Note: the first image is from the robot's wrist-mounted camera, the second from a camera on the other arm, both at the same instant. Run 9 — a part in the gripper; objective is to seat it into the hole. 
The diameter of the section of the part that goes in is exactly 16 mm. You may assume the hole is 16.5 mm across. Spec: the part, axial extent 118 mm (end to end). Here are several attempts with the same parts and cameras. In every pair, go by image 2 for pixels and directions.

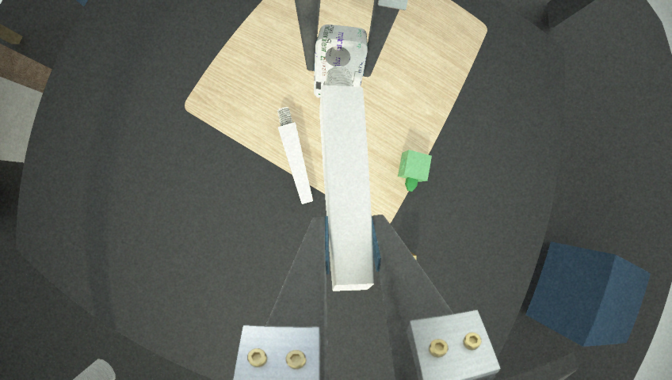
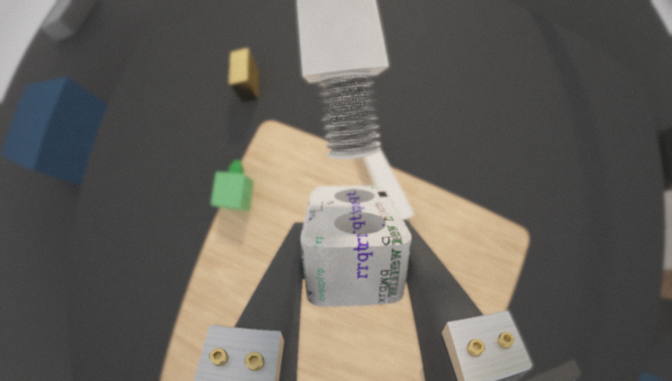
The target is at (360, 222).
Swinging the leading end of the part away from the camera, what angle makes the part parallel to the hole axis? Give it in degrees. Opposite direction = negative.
1
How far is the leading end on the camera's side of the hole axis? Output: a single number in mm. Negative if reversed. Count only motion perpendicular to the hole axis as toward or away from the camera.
0
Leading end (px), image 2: (354, 153)
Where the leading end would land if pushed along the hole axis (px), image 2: (354, 222)
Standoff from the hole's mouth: 22 mm

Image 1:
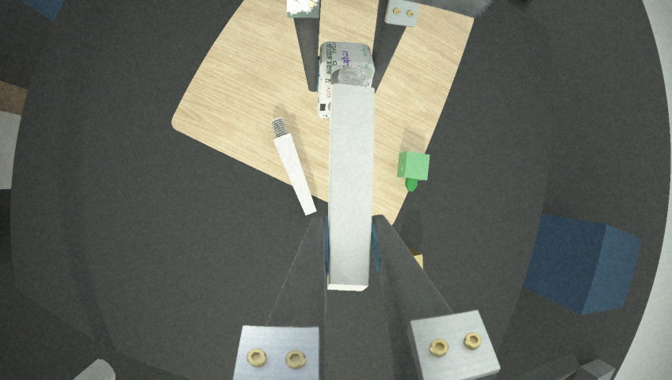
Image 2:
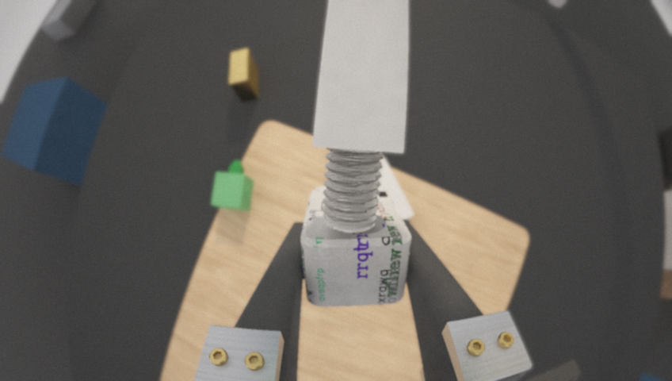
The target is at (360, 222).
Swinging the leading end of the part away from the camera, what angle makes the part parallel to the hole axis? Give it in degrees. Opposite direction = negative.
0
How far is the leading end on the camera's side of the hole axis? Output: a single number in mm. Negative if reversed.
6
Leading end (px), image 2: (348, 220)
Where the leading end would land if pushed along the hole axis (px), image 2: (348, 231)
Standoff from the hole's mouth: 4 mm

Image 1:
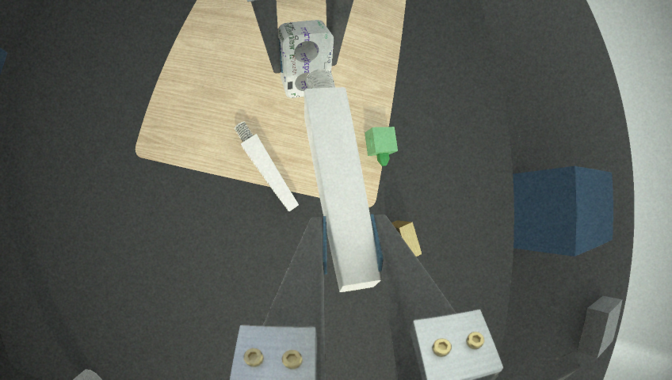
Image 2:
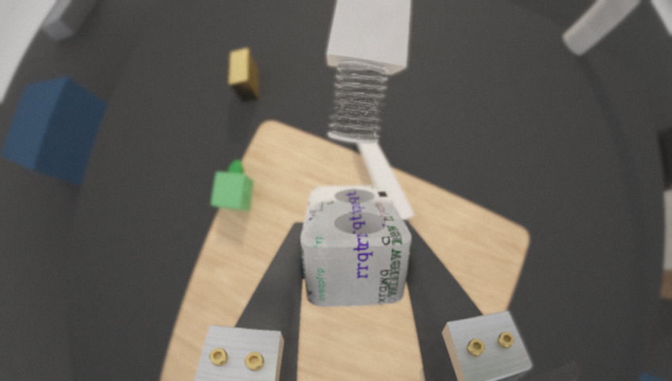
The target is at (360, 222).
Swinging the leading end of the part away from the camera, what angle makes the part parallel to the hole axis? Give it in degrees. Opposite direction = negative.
2
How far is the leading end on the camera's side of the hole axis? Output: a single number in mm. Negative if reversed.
-5
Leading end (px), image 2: (352, 139)
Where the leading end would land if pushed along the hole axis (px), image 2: (352, 216)
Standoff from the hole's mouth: 25 mm

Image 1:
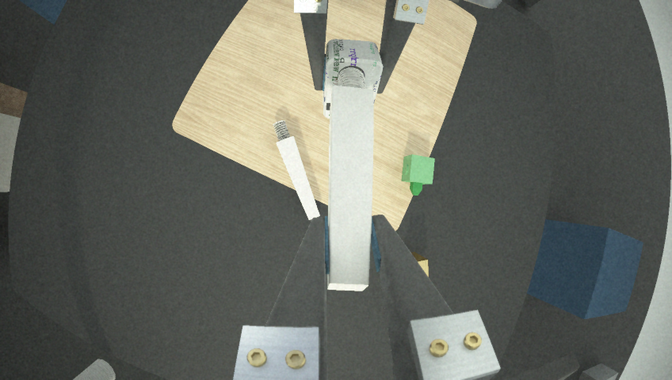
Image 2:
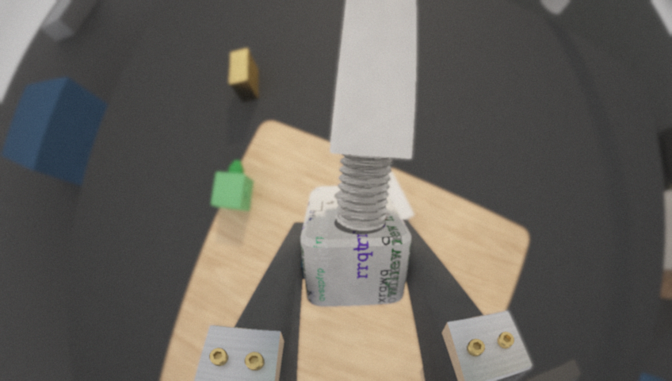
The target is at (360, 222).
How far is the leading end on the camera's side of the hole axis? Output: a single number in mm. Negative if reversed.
0
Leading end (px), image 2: (360, 220)
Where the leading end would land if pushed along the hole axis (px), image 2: (360, 222)
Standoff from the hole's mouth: 1 mm

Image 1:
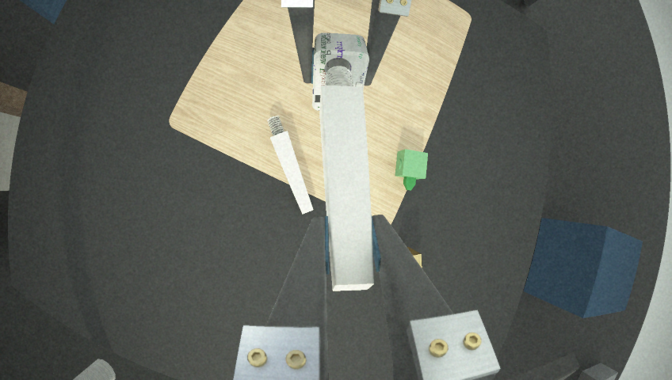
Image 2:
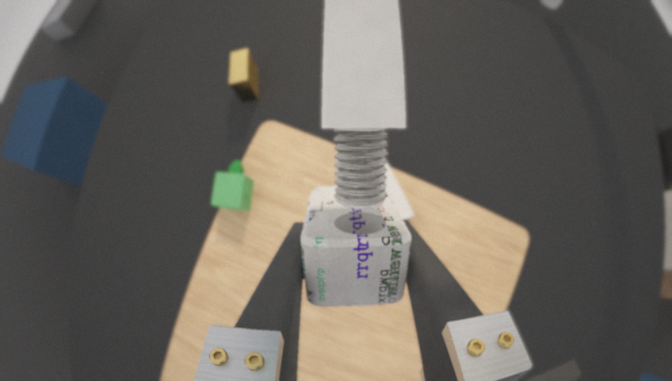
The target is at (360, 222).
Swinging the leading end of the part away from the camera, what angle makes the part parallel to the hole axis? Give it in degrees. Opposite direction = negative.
0
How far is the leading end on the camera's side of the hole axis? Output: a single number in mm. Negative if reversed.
0
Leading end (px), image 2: (360, 199)
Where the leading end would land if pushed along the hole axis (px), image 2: (360, 222)
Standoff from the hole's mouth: 8 mm

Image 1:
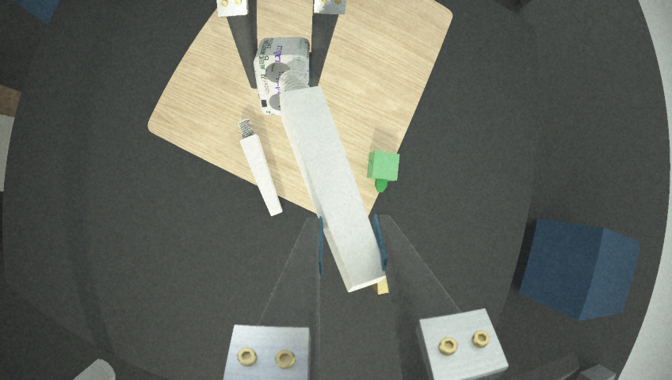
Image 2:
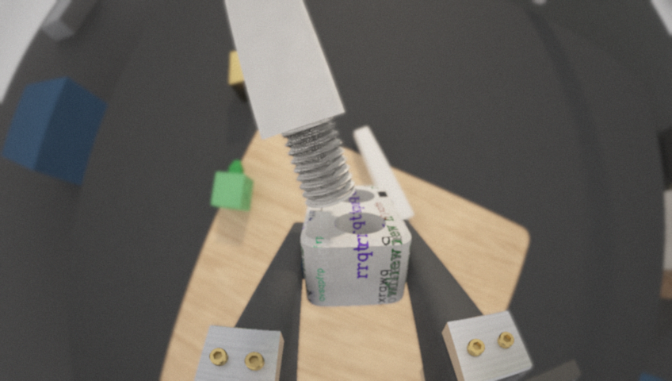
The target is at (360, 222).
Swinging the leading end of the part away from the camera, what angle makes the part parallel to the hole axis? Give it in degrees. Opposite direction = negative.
-1
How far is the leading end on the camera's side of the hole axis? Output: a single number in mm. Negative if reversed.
3
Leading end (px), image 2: (331, 196)
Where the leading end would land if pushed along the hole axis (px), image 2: (331, 226)
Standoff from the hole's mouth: 10 mm
